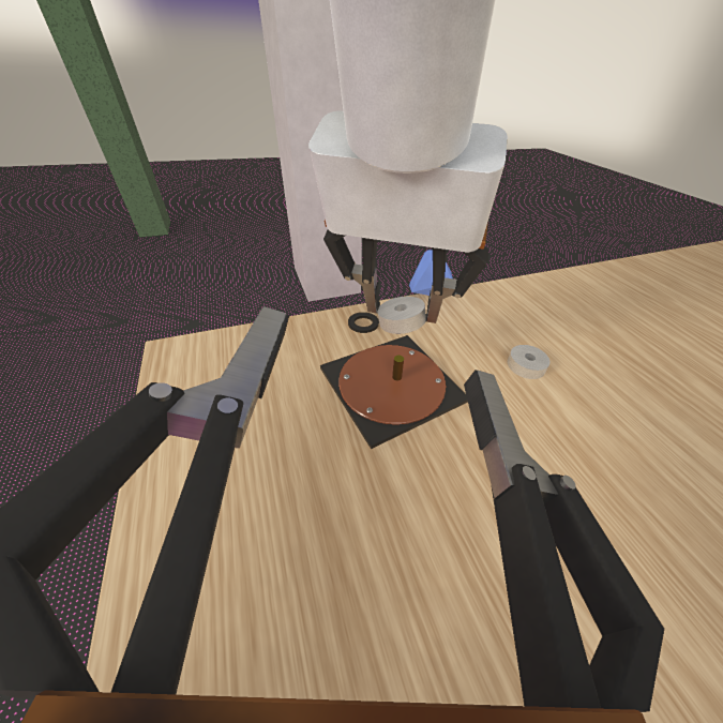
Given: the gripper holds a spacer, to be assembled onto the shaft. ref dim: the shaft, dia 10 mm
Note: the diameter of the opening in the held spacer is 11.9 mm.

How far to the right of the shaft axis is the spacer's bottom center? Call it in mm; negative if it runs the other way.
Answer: 0.0
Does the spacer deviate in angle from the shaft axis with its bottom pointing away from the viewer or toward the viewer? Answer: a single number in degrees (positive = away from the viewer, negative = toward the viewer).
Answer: -5
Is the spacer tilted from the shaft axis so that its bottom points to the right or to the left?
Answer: right
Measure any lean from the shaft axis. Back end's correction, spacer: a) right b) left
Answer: a
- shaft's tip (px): [399, 358]
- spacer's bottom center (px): [403, 321]
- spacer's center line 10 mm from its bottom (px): [401, 311]
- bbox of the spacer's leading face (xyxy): [380, 309, 426, 334]
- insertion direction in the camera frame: [-0.05, 0.75, 0.66]
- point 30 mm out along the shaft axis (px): [401, 334]
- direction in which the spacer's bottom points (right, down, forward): [0.17, 0.81, 0.57]
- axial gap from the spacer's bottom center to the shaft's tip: 44.1 mm
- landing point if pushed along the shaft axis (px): [399, 357]
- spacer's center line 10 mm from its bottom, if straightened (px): [404, 312]
